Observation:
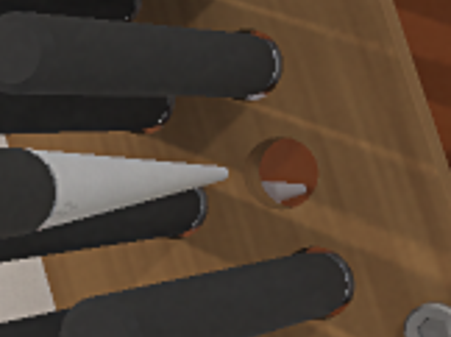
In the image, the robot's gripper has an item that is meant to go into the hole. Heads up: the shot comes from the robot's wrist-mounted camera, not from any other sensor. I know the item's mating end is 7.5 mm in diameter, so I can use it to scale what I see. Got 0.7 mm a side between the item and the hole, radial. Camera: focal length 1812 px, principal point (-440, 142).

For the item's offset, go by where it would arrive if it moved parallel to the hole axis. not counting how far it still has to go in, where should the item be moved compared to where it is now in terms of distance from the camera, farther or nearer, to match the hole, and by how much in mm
farther, 0.8 mm
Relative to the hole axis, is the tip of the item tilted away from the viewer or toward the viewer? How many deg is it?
0 degrees
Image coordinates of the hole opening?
(280, 173)
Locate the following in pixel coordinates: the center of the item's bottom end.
(221, 173)
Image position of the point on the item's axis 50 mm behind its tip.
(33, 189)
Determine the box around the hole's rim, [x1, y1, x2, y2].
[243, 137, 318, 209]
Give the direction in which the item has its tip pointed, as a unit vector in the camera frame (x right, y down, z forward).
[0.62, -0.02, 0.78]
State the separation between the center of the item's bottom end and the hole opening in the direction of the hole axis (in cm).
2.33 cm
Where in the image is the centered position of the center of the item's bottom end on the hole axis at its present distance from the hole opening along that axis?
(215, 179)
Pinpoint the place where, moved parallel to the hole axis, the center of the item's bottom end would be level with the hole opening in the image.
(286, 167)
